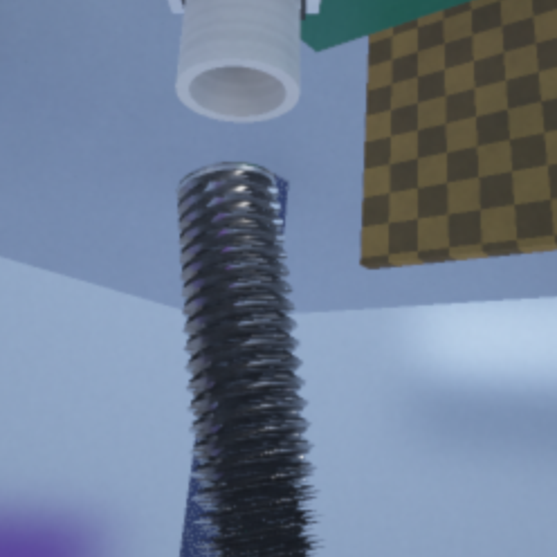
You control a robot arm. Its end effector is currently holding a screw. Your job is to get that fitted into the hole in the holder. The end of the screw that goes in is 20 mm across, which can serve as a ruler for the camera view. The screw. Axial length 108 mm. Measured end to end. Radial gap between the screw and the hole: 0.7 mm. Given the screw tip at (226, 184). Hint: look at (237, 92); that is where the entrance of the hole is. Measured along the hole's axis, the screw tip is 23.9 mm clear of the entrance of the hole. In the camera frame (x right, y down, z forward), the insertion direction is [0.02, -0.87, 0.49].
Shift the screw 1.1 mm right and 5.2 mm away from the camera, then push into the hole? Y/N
No. Swing the screw's tail end 8° left and 4° away from the camera, pivoting on its tip. Then make that move, and push it straight in.
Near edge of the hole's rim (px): (239, 66)
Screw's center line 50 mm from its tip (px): (254, 469)
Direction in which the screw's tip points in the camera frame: [-0.14, -0.84, 0.53]
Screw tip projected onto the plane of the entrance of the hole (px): (233, 80)
